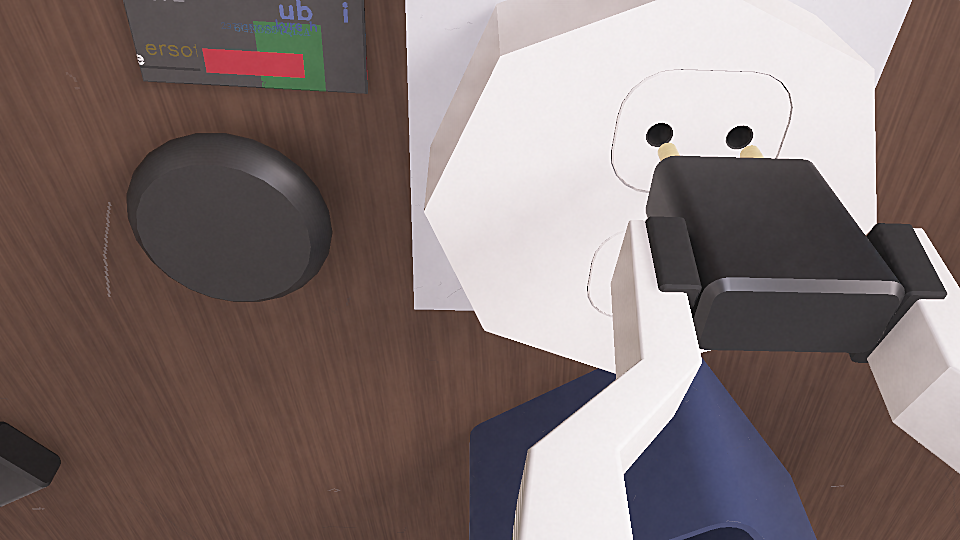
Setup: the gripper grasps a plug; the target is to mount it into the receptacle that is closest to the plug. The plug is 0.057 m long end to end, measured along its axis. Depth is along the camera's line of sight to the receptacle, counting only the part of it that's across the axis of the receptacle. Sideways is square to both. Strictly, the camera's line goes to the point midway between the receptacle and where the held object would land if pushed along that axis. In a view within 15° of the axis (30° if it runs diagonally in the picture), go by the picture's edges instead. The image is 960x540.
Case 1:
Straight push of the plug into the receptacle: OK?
Yes. It's lined up and straight, so slide it straight in.

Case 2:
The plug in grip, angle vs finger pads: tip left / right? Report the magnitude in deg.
0°
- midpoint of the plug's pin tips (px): [707, 151]
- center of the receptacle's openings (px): [699, 136]
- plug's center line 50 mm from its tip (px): [783, 296]
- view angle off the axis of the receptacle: 33°
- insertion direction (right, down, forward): [-0.01, -0.63, 0.78]
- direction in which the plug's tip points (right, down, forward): [-0.01, -0.63, 0.77]
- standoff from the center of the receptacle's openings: 0.66 cm
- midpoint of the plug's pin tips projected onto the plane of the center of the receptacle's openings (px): [700, 137]
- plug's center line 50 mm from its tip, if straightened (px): [782, 295]
